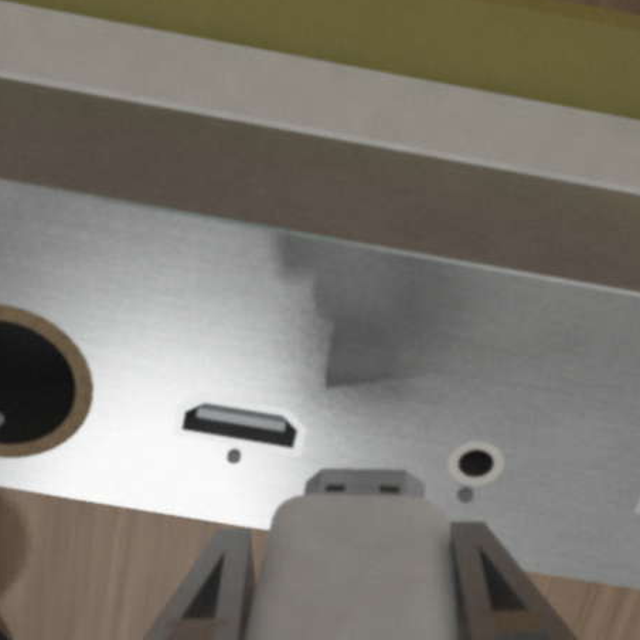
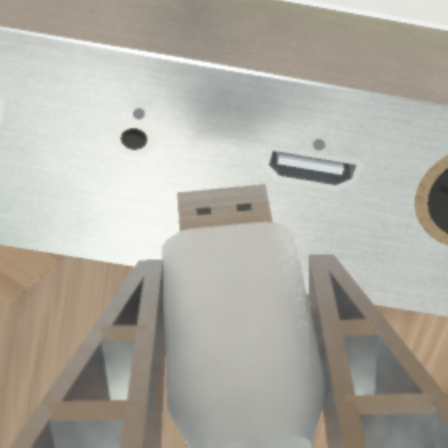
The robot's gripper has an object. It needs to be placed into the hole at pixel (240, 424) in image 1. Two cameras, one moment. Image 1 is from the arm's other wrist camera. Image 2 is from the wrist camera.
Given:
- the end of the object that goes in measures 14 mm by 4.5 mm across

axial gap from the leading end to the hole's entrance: 8.8 mm
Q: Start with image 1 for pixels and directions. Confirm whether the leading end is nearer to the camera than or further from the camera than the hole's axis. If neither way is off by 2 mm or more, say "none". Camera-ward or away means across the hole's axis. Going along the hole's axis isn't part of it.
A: none
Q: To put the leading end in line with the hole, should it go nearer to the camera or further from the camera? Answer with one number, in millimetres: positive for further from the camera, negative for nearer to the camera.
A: -1.2
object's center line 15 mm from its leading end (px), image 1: [357, 567]
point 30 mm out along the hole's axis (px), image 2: [337, 315]
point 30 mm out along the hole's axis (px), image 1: [220, 624]
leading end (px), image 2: [221, 196]
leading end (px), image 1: [364, 484]
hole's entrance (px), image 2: [311, 169]
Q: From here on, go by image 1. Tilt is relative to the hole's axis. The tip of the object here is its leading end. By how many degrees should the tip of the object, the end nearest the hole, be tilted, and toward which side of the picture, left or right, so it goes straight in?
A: 6° to the left
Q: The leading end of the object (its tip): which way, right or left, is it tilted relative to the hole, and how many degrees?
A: Right, 6°
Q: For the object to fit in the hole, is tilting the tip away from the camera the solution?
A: No
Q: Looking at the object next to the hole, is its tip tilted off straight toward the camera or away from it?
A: Its tip is tilted off away from the camera.
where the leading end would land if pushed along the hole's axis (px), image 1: [361, 434]
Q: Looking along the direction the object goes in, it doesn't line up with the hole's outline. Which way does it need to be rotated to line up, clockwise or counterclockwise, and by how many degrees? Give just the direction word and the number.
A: clockwise 14
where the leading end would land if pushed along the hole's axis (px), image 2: [221, 161]
